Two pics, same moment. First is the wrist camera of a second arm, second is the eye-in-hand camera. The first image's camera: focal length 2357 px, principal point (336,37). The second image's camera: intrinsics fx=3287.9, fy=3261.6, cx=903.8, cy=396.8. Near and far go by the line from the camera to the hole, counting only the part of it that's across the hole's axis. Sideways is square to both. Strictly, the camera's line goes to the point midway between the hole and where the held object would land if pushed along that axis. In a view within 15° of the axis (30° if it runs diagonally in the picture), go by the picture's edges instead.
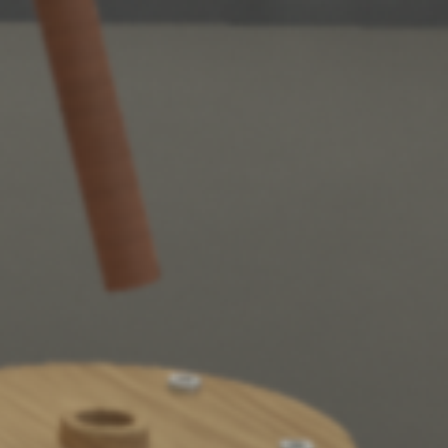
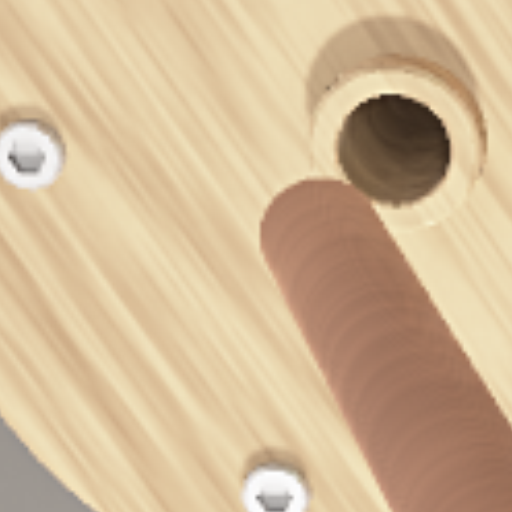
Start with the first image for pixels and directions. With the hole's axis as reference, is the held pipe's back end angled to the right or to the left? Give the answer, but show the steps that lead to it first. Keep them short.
Leading end at (133,283)
30 mm back along its center line: (76,54)
If it were straight, that would be at (153,50)
The difference has a component of 75.8 px to the left
At about 8.01 px/mm, that's 75.8 / 8.01 = 9.5 mm
Its back end leans asin(9.5 / 30) = 18° that way, so its leading end points to the right
Answer: left

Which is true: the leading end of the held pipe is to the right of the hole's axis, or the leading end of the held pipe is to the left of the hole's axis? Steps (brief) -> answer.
Leading end at (133,283), hole at (105,417)
Gap along the axis ≈ 17.7 mm
Pushed straight in, it lands at (121,416)
Its miss has a component of 16.2 px to the right
Scale that way ≈ 7.84 px/mm
Offset = 16.2 / 7.84 = 2.1 mm
Answer: right

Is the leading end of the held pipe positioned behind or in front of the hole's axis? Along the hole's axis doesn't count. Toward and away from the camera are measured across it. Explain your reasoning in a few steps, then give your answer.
The first image: leading end at (133,283), hole at (105,417)
The second image: leading end at (319,234), hole at (393,150)
Let g be the gap along the axis, d the offset away from the first image's camera, and s the offset to the right in the first image
s ≈ 2.1 mm
In the first image it looks 17.1 mm out along the axis: 0.95 g + 0.31 d = 17.1
In the second image it looks 6.8 mm out along the axis: 0.28 g + 0.8 d + 0.53 s = 6.8
Solving: g = 17.7 mm, d = 0.9 mm
Answer: behind

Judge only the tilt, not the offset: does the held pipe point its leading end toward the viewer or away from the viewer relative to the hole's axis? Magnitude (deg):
toward, 3°

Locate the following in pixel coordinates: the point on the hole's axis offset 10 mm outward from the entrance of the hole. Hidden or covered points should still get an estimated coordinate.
(111,342)

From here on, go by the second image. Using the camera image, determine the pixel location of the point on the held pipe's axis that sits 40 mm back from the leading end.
(450,464)

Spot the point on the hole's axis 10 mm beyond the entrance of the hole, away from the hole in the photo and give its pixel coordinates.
(371,188)

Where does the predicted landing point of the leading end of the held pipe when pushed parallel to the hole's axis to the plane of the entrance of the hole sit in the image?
(363,163)

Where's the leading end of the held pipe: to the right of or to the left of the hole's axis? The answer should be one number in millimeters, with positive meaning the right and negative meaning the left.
-1.2
